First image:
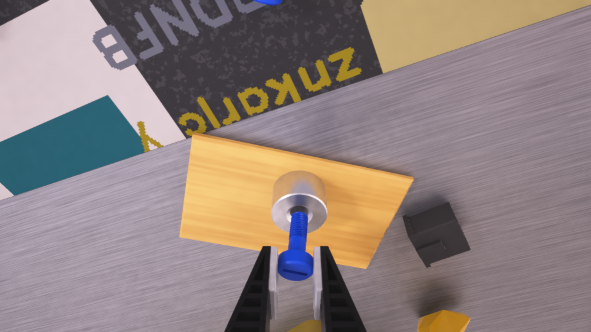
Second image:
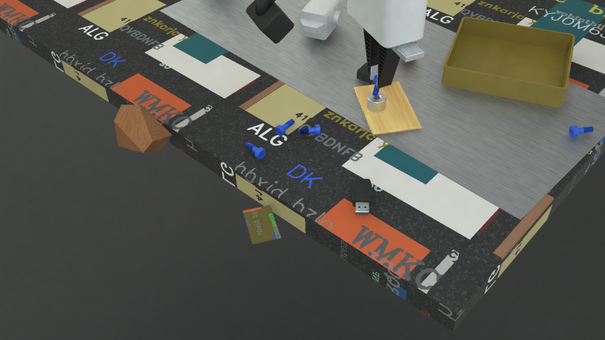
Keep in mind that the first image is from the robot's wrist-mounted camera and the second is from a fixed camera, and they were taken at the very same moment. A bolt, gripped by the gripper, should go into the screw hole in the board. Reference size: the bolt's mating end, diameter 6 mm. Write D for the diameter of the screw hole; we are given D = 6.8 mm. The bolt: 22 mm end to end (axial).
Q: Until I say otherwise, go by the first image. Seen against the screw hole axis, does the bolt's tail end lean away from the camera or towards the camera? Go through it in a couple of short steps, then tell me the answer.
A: Tip at [299, 216]
20 mm back along its center line: [295, 267]
If it were straight, that would be at [300, 261]
The difference has a component of 5.9 px away from the camera
At about 2.13 px/mm, that's 5.9 / 2.13 = 2.8 mm
Its tail end leans asin(2.8 / 20) = 8° that way, so its tip points towards the camera
Final answer: Away
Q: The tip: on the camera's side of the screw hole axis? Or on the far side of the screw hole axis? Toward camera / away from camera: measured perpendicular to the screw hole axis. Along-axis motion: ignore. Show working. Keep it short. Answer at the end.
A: The first image: tip at [299, 216], screw hole at [299, 215]
The second image: tip at [375, 94], screw hole at [377, 96]
Let g be the gap along the axis, d the offset away from the first image's camera, and s the offset to the right in the first image
s ≈ 0.1 mm
In the first image it looks 0.5 mm out along the axis: 0.69 g + 0.73 d = 0.5
In the second image it looks -2.2 mm across the axis (right is positive): 0.84 d - 0.54 s = -2.2
Solving: g = 3.4 mm, d = -2.6 mm
Final answer: Camera's side
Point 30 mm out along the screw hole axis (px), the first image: [300, 284]
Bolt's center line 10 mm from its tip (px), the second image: [377, 87]
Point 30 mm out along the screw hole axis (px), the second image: [378, 73]
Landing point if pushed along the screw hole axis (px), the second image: [374, 97]
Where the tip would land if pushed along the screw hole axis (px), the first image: [299, 209]
